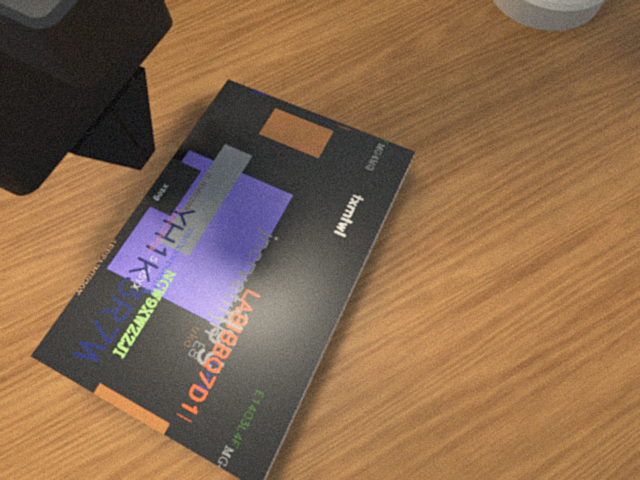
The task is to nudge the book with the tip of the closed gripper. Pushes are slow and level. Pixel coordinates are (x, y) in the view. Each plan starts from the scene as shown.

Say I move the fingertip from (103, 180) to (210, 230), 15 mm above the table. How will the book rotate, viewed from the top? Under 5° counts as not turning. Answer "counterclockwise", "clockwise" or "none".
none

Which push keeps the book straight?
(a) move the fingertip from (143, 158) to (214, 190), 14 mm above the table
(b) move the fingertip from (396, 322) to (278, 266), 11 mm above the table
(b)

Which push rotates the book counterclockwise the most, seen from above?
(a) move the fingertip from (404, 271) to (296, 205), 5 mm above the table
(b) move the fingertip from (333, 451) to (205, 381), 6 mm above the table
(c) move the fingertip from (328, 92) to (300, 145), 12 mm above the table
(a)

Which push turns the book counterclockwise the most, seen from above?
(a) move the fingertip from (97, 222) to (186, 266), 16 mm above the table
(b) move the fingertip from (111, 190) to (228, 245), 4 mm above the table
(a)

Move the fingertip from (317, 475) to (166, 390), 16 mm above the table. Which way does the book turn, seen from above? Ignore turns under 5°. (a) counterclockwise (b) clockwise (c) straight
b

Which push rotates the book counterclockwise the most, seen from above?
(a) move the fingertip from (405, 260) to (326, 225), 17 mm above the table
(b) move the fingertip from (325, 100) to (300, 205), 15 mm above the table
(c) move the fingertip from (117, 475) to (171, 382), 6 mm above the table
(a)

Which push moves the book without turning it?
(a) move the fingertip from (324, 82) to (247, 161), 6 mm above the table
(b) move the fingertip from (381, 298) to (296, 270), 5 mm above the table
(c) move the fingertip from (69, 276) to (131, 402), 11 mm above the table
(b)
